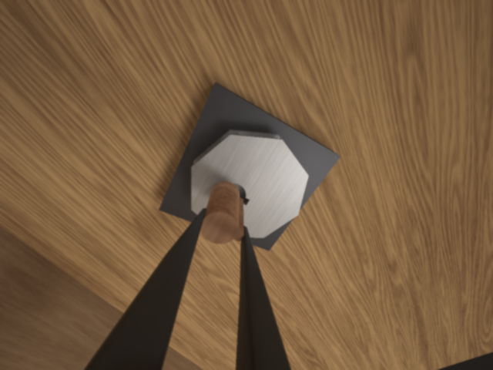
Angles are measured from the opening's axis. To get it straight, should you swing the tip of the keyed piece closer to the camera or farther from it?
closer
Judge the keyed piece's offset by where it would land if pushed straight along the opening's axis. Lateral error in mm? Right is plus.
-6.7 mm
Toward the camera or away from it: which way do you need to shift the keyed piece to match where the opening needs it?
Away
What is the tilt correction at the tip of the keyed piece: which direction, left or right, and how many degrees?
Left, 4°
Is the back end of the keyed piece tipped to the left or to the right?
left
